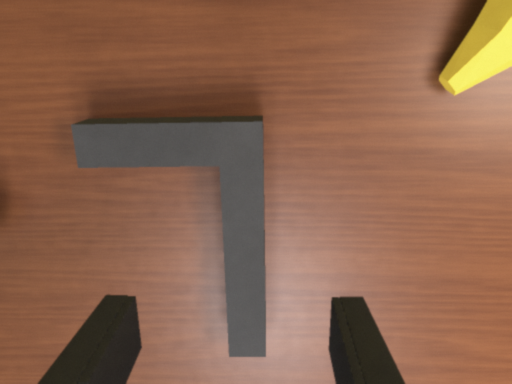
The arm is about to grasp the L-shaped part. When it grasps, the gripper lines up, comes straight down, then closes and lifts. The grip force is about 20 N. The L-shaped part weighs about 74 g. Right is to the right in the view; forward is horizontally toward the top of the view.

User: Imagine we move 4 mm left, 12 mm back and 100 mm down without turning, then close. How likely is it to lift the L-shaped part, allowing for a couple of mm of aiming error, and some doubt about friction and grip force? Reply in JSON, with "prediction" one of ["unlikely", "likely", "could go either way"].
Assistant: {"prediction": "likely"}

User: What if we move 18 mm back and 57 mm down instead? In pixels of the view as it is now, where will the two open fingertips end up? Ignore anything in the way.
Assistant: (181, 276) and (308, 277)

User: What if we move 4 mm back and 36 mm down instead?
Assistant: (168, 272) and (315, 273)

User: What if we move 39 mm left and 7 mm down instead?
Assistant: (22, 305) and (199, 306)

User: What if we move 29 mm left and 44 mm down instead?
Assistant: (101, 252) and (241, 252)

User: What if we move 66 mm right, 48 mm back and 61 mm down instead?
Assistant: (327, 330) and (447, 331)
